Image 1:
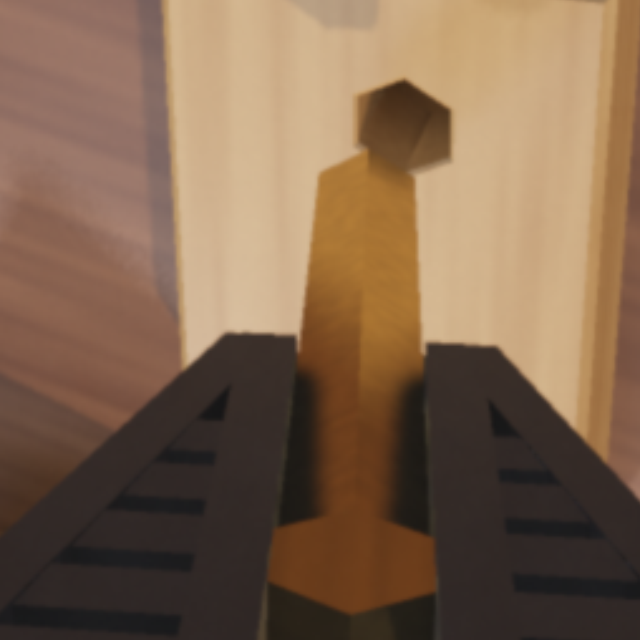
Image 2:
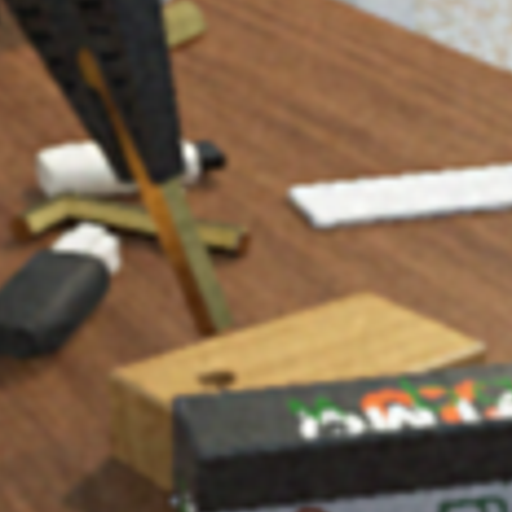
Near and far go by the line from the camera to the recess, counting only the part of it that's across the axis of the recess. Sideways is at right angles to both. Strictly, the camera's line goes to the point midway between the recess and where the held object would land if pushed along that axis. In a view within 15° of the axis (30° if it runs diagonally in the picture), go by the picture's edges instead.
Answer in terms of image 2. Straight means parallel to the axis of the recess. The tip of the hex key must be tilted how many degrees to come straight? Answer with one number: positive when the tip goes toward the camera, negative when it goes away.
-3.7°

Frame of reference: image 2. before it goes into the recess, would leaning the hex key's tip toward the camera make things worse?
yes

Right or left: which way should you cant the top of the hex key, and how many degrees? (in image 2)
Right, 19.7 degrees
